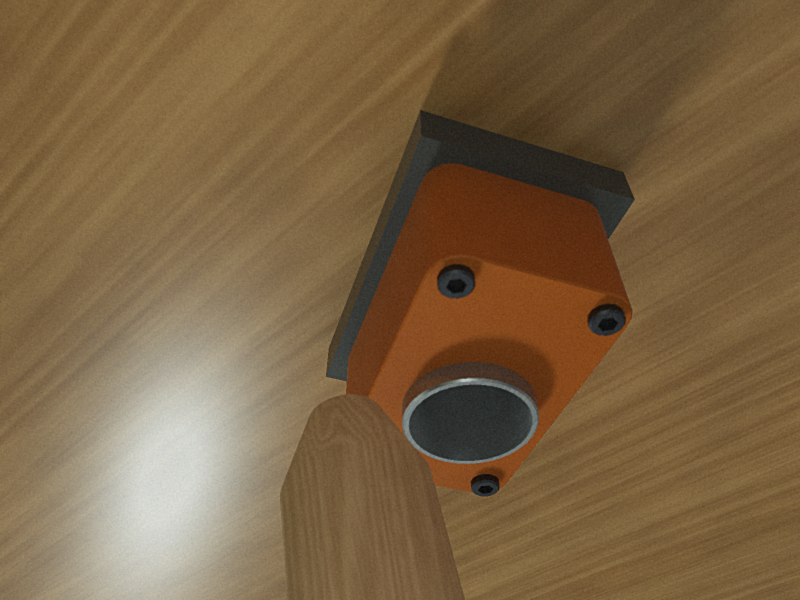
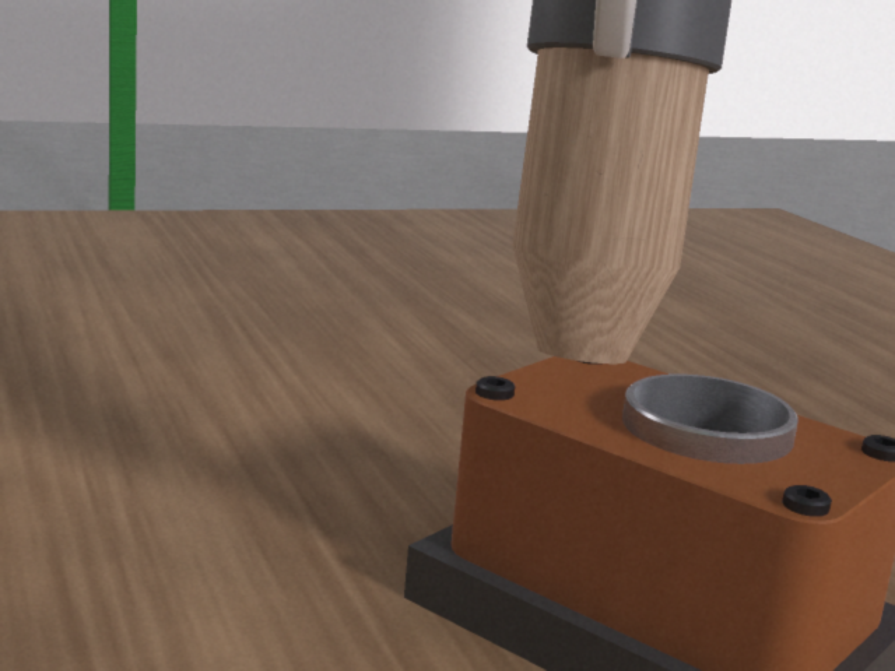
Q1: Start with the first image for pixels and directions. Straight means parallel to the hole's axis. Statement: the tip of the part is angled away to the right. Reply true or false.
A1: false

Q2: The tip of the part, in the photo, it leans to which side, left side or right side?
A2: left

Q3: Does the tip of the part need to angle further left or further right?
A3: Further right

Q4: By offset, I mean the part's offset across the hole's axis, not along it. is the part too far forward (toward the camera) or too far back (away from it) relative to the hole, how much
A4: too far forward, 18 mm

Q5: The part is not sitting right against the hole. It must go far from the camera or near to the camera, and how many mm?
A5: Far from the camera, by 18 mm.

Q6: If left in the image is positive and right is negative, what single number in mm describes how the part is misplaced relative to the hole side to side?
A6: +24 mm
